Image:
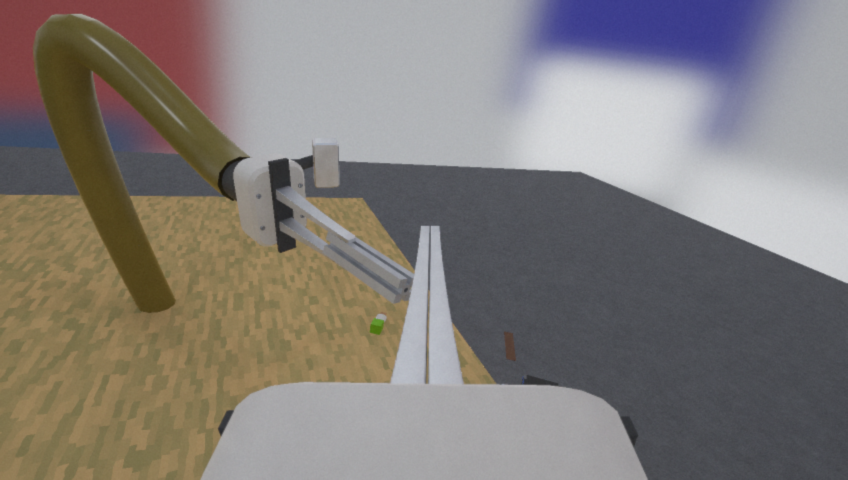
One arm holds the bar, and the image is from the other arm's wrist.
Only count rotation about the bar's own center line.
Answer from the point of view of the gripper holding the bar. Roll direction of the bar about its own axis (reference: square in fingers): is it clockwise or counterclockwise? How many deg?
18.2° counterclockwise
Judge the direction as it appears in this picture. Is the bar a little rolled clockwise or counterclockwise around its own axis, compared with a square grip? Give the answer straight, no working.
clockwise
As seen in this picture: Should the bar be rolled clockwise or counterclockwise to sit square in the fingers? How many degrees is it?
18.2° counterclockwise
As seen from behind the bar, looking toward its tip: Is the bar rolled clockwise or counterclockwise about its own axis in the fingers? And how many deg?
18.2° counterclockwise
